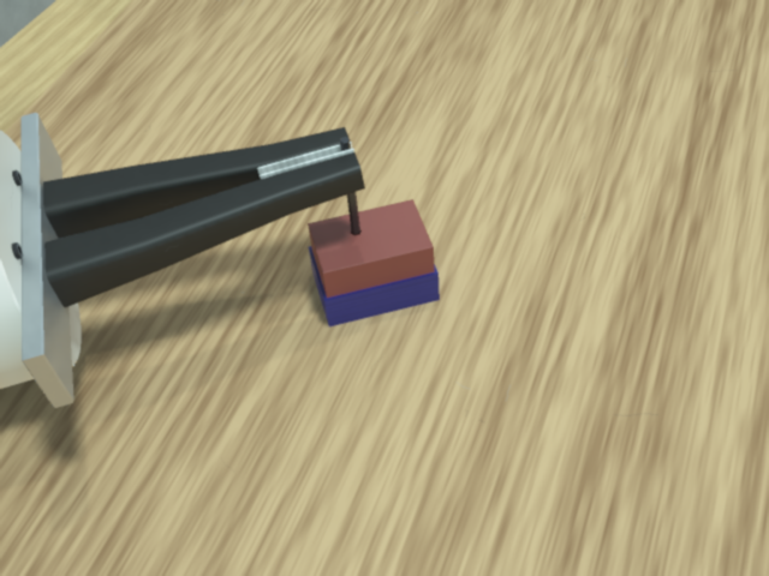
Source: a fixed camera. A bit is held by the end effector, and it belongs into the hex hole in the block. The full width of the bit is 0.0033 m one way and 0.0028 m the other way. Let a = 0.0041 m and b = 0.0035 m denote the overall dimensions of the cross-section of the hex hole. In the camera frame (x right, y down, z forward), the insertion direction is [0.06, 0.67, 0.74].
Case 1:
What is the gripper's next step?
It's lined up and straight, so slide it straight in.
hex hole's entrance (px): (355, 231)
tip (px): (355, 231)
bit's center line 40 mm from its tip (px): (344, 139)
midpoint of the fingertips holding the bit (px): (354, 157)
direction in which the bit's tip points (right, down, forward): [0.06, 0.67, 0.74]
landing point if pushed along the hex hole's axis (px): (356, 231)
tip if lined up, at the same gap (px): (355, 231)
